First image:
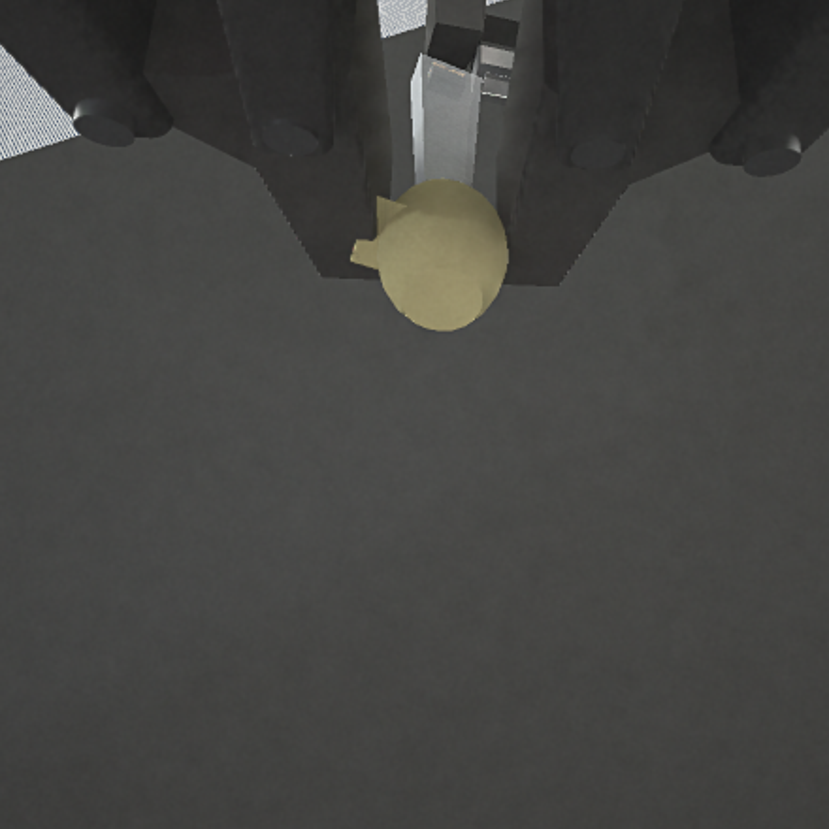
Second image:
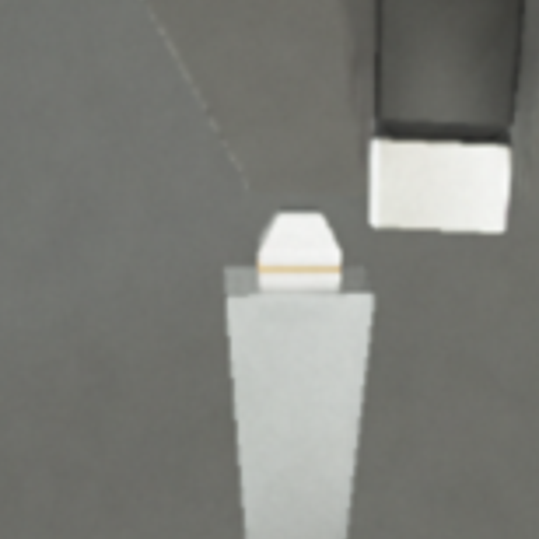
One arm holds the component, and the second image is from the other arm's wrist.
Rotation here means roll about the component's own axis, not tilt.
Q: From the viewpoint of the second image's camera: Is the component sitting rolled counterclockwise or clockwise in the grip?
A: counterclockwise

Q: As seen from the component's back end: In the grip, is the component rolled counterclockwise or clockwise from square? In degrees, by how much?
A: 19° clockwise

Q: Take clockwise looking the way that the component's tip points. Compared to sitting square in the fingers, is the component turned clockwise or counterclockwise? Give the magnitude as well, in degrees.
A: 19° clockwise
